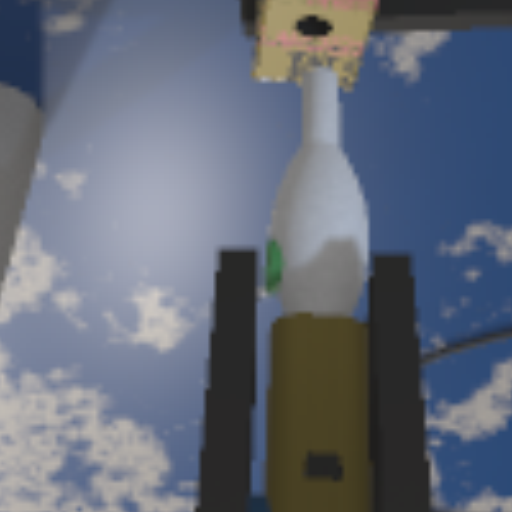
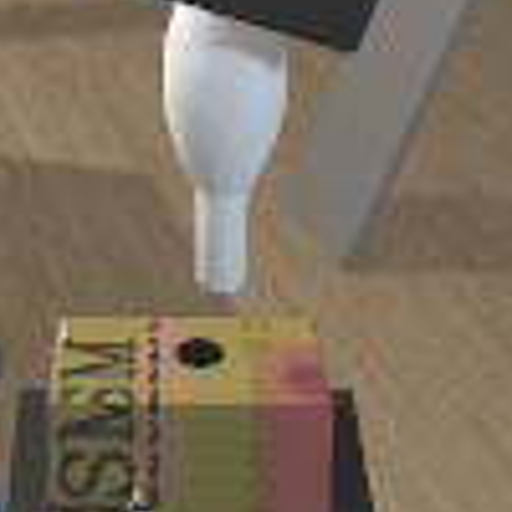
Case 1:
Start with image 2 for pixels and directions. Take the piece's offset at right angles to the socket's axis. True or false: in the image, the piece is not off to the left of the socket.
True

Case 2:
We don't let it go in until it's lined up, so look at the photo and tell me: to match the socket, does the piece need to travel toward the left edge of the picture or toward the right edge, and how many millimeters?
Toward the left edge, 2 mm

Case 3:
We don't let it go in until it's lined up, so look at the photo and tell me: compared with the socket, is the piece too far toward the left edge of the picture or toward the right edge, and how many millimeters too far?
Toward the right edge, 2 mm
